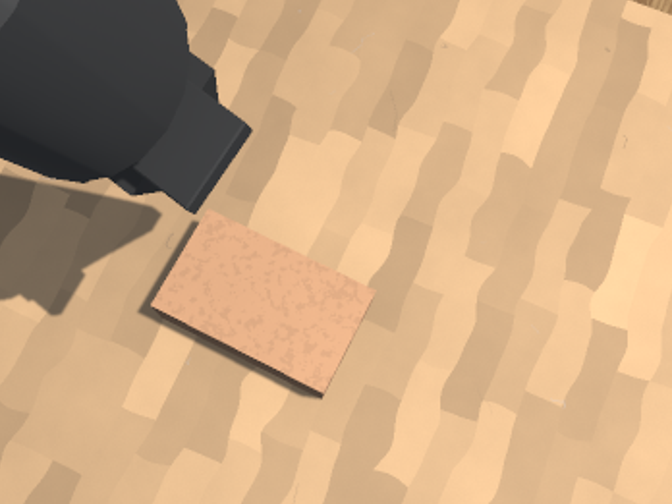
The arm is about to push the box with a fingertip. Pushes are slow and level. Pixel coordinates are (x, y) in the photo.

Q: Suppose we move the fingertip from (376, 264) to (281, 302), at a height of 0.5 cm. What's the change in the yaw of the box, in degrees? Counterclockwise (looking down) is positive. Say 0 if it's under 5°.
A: -12
